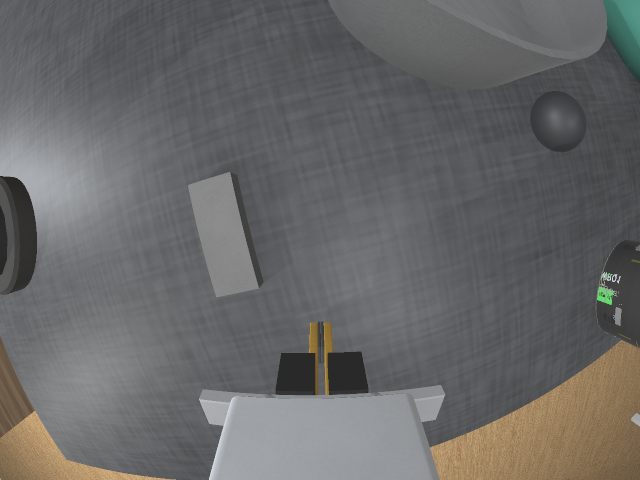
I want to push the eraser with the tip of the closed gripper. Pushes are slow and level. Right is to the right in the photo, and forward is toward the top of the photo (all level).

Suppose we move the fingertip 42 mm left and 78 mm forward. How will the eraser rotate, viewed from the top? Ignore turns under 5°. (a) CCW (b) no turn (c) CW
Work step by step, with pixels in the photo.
The push goes from (320, 329) to (231, 167).
In the photo, it goes mostly up.
The center of mass is at (225, 235).
The push's line passes right of the center of mass.
Pushing up, right of the center of mass, turns it counterclockwise.
Answer: a
